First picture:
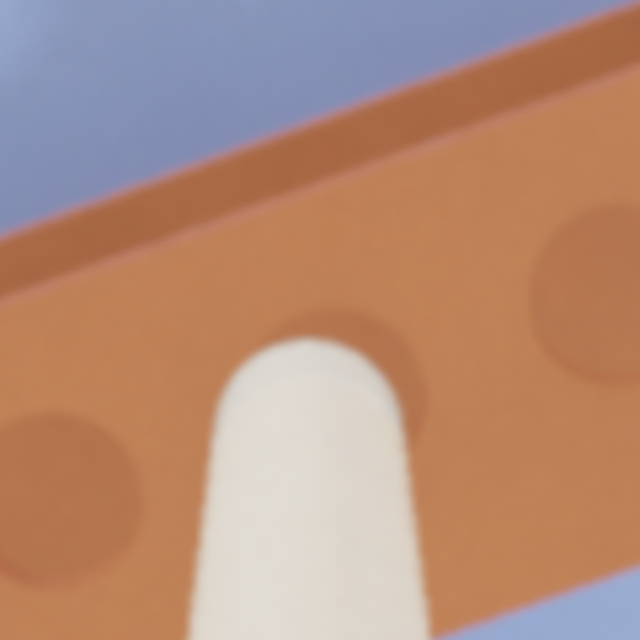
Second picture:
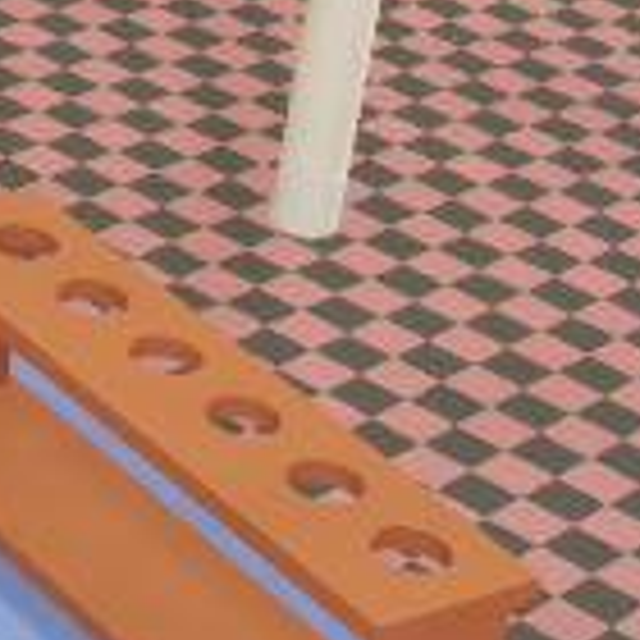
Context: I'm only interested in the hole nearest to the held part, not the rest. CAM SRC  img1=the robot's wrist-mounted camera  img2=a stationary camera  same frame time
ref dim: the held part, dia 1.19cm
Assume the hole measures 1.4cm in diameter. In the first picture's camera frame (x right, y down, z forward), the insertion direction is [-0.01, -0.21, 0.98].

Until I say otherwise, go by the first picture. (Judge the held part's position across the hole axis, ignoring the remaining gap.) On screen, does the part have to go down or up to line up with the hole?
Down
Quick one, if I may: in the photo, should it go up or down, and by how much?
Down, 5.4 mm
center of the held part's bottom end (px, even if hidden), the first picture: (308, 429)
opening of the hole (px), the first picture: (334, 399)
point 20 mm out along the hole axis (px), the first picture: (336, 455)
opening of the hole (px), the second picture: (242, 416)
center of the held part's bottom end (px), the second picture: (302, 225)
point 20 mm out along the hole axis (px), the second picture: (260, 317)
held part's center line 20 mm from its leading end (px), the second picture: (321, 122)
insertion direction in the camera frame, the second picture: [-0.11, 0.90, 0.41]
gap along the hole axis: 37.0 mm
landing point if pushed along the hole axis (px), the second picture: (268, 410)
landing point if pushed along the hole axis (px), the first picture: (308, 328)
